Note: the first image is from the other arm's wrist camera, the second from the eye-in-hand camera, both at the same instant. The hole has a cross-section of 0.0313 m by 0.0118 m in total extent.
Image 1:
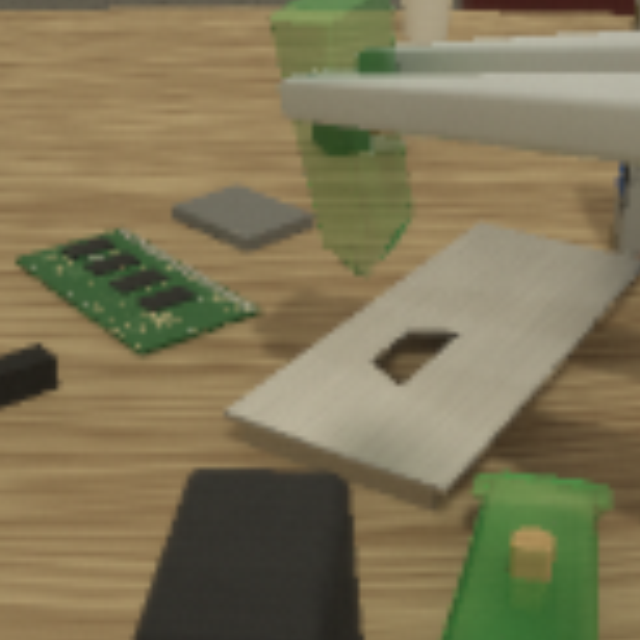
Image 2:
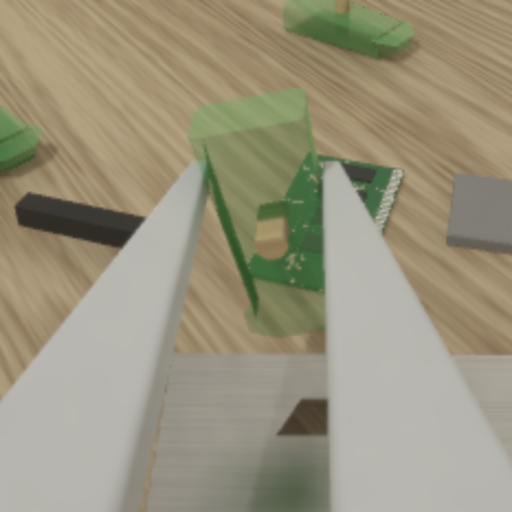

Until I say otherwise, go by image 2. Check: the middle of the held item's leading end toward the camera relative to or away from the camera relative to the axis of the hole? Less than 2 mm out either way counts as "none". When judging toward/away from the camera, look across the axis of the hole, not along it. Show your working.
Image 2: lower end at (306, 326), hole at (336, 417)
Image 1: lower end at (372, 257), hole at (410, 351)
Let g be the gap along the axis, d the offset away from image 2's camera, and s the offset to the right in image 2
s ≈ -8.0 mm
In image 2 it looks 20.8 mm out along the axis: 0.62 g + 0.78 d + 0.02 s = 20.8
In image 1 it looks -9.3 mm across the axis (right is positive): -0.88 d + 0.48 s = -9.3
Solving: g = 26.0 mm, d = 6.2 mm
Answer: Away
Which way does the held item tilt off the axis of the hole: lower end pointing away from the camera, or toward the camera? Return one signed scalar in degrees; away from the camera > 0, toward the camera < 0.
-4
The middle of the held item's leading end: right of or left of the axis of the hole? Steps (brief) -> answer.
Lower end at (306, 326), hole at (336, 417)
Gap along the axis ≈ 25.9 mm
Pushed straight in, it lands at (306, 396)
Its miss has a component of 30.4 px left
Scale that way ≈ 3.81 px/mm
Offset = 30.4 / 3.81 = 8.0 mm
Answer: Left
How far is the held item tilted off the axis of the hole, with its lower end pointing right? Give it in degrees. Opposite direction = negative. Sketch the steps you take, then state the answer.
Lower end at (306, 326)
50 mm back along its center line: (259, 158)
If it were straight, that would be at (306, 163)
The difference has a component of 47.3 px left
At about 4.52 px/mm, that's 47.3 / 4.52 = 10.5 mm
Its rear end leans asin(10.5 / 50) = 12° that way, so its lower end points right
Answer: 12
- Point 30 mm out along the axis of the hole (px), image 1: (415, 235)
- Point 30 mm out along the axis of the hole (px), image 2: (338, 334)
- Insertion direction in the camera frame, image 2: [0.00, 0.85, 0.53]
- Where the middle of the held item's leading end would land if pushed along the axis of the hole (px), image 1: (370, 358)
